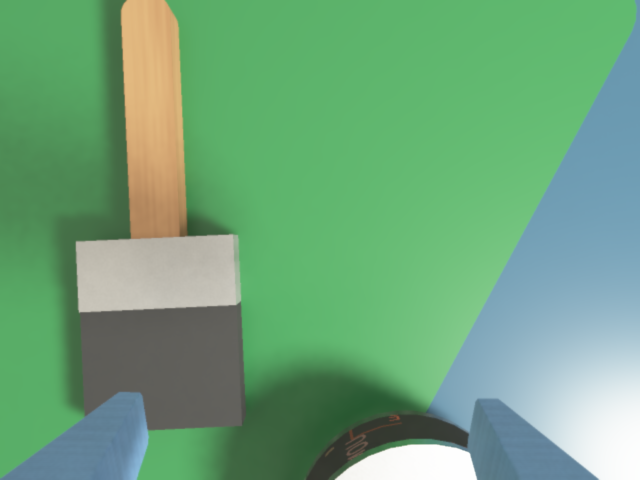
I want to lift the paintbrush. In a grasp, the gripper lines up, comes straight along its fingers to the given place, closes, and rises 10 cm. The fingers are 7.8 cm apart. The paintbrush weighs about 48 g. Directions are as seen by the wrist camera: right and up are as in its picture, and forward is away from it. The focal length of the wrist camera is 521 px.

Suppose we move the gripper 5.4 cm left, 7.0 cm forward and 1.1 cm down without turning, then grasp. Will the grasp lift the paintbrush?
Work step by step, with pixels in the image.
Open fingertips: (63, 382) and (272, 386)
Their height above the table: 1.0 cm
Way in: clear.
The fingers overlap it by 0.6 cm from their tips.
Width at the pads: 5.8 cm
Once gripped, the pads press on it about 10° from head-on.
Weight: about 48 g
Center of mass: (160, 259)
The pads can hold that.
Answer: Yes.
